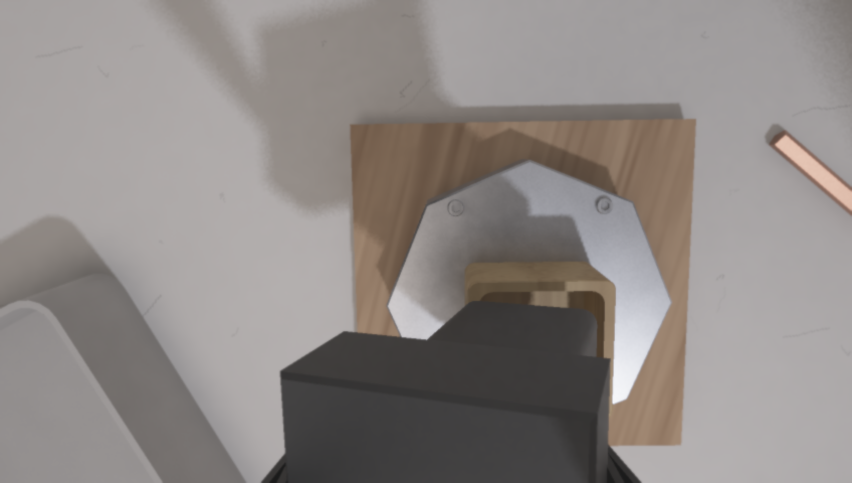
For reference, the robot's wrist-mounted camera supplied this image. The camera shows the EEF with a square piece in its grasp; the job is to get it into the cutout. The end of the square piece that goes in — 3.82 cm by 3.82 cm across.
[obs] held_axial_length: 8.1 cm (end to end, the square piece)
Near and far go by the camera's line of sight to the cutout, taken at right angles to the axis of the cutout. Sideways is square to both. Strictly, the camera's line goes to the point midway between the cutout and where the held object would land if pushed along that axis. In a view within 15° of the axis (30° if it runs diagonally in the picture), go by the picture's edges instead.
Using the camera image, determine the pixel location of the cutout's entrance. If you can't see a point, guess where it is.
[541, 352]
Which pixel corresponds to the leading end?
[527, 369]
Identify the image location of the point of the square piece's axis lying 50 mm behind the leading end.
[478, 455]
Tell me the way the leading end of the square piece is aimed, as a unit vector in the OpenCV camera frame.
[0.34, -0.16, 0.93]
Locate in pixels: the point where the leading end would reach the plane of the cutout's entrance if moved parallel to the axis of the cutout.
[521, 353]
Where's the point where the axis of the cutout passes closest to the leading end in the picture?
[548, 368]
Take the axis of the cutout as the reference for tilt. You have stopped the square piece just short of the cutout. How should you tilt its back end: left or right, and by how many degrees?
Right, 18°
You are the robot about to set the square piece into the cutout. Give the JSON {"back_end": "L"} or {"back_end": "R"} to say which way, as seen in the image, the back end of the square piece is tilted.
{"back_end": "L"}
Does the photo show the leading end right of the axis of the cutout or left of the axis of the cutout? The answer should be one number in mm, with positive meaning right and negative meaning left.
-5.8
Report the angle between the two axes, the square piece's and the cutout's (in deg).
19°
